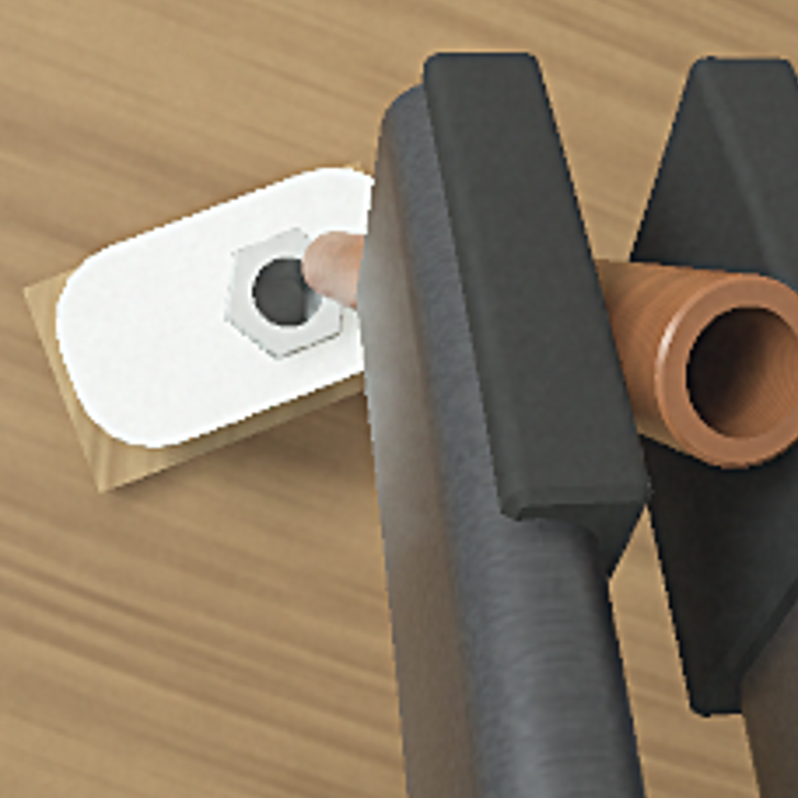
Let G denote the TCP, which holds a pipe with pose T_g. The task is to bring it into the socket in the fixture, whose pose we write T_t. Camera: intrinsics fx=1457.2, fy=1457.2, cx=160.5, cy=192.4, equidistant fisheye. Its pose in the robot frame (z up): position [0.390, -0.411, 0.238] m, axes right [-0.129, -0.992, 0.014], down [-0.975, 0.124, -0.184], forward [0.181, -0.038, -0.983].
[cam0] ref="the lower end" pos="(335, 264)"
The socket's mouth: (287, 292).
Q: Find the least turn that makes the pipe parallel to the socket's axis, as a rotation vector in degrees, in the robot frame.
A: [0, 10, 0]

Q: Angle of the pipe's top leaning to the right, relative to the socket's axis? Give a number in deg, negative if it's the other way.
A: 1

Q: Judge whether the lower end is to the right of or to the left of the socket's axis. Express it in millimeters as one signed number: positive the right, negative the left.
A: 2.9

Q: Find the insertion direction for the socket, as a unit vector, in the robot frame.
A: [0.00, 0.00, -1.00]

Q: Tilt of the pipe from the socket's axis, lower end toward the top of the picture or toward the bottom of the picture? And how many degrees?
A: up, 10°

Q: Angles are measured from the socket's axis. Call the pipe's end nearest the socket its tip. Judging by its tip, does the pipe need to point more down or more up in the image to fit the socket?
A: down

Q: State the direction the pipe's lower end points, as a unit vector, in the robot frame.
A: [0.17, -0.01, -0.98]
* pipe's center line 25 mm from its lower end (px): (371, 274)
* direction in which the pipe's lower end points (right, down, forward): [-0.03, 0.01, 1.00]

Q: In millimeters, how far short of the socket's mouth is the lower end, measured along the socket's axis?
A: Unclear from nearly end-on: probably 18 to 39 mm. A side view would settle it.
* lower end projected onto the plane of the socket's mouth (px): (308, 292)
